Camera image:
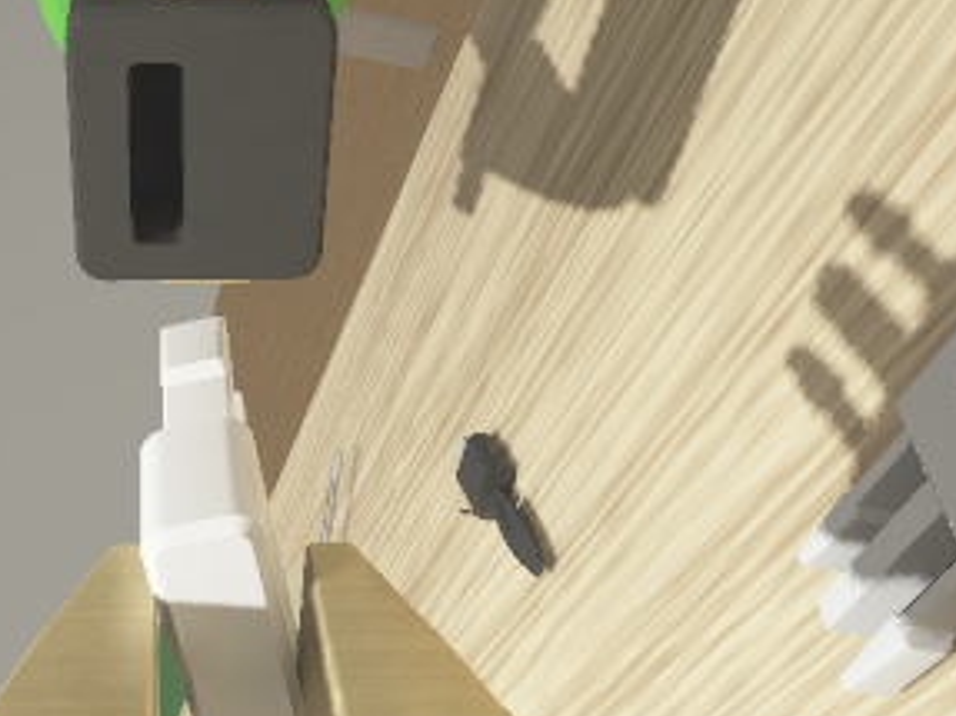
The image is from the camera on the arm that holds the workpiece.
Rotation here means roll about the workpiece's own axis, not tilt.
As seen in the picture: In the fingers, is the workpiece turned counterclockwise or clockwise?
counterclockwise
